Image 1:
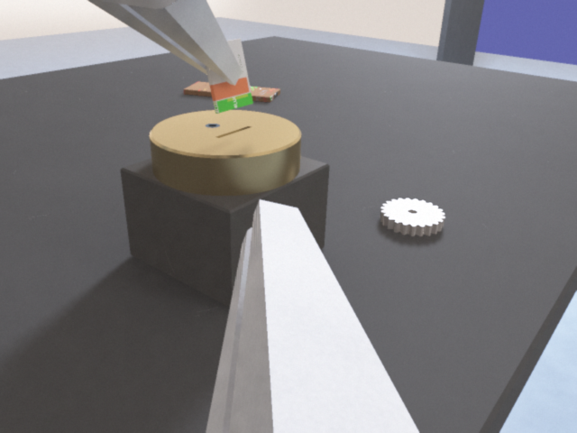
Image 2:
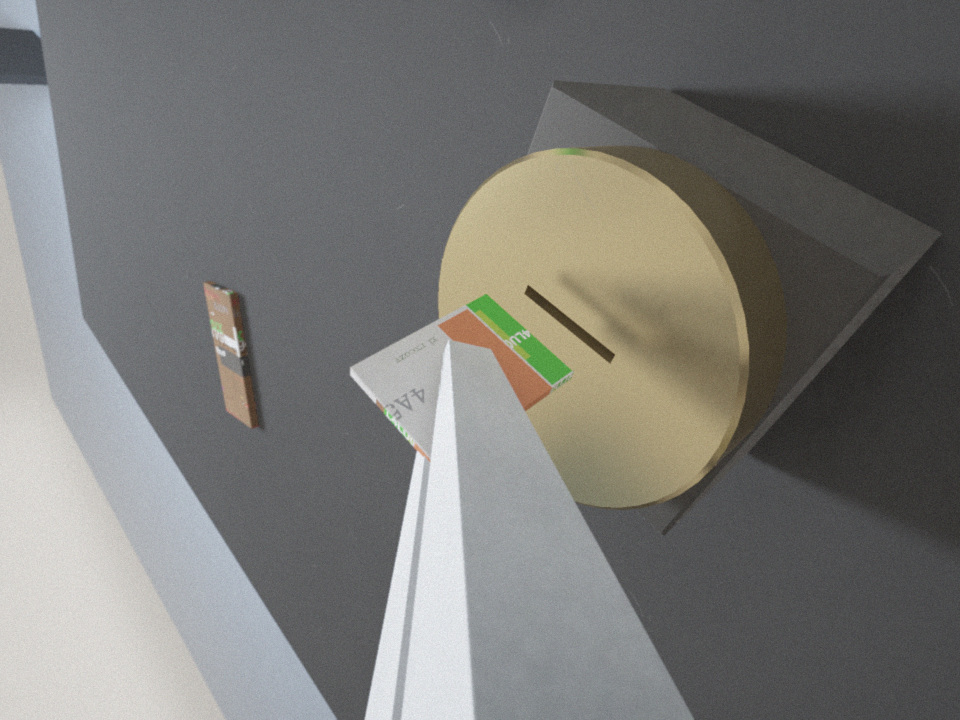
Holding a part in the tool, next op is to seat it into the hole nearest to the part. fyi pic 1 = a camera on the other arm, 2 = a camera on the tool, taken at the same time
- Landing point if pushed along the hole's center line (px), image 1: [235, 131]
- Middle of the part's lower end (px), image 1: [234, 108]
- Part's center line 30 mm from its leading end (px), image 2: [401, 412]

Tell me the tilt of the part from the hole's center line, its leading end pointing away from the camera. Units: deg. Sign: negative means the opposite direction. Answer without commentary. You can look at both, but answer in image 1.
-10

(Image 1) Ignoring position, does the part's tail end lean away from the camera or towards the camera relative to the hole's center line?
Away
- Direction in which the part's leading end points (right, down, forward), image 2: [0.74, -0.45, 0.50]
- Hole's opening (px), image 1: [234, 131]
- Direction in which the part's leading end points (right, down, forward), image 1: [0.17, 0.94, 0.30]
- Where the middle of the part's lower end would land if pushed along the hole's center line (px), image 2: [564, 320]
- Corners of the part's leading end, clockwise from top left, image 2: [486, 293], [574, 371], [571, 378], [485, 300]
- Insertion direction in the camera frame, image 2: [0.69, -0.28, 0.67]

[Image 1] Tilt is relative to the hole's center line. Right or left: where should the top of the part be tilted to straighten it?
right

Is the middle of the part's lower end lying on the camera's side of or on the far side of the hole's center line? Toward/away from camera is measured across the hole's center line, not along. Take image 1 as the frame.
Far side

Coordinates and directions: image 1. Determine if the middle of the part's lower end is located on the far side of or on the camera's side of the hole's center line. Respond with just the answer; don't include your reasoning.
Far side
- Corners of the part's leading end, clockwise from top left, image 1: [215, 113], [250, 103], [253, 103], [218, 113]
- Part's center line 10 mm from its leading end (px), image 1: [230, 88]

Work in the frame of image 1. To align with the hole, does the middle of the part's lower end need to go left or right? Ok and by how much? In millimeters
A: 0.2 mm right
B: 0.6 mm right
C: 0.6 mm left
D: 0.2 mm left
C

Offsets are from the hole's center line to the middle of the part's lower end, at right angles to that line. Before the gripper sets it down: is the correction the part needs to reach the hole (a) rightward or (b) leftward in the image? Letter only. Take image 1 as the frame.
b
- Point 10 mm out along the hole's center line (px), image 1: [233, 112]

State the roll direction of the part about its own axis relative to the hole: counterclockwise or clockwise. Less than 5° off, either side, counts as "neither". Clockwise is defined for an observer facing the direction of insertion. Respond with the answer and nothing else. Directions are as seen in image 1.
neither

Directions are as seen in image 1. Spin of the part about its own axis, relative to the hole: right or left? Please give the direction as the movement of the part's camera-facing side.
Left
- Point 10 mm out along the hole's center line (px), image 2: [536, 334]
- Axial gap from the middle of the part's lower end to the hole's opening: 11.8 mm
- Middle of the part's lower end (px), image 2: [527, 334]
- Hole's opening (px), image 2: [567, 322]

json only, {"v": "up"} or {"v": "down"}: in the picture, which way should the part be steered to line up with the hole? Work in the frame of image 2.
{"v": "down"}
